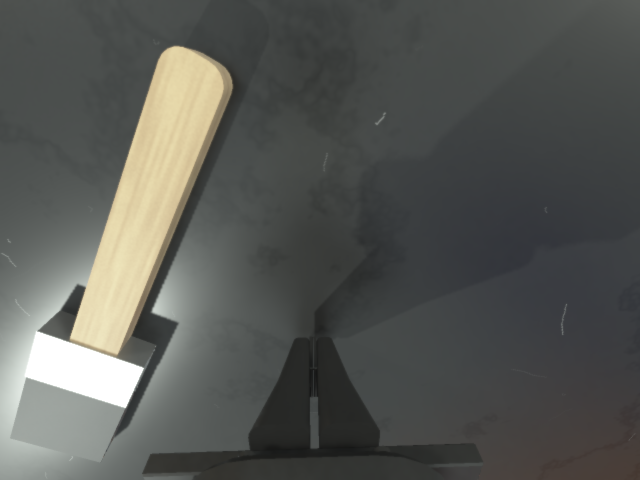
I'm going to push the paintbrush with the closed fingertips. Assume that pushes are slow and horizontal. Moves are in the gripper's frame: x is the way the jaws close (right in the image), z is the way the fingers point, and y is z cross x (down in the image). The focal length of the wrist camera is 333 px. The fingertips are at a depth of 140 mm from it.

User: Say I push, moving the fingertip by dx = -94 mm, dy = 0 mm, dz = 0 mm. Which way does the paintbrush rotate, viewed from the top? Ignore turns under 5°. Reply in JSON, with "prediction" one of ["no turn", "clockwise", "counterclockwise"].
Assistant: {"prediction": "clockwise"}

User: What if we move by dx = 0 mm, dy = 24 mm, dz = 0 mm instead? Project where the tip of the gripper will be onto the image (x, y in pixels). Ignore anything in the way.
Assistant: (313, 391)
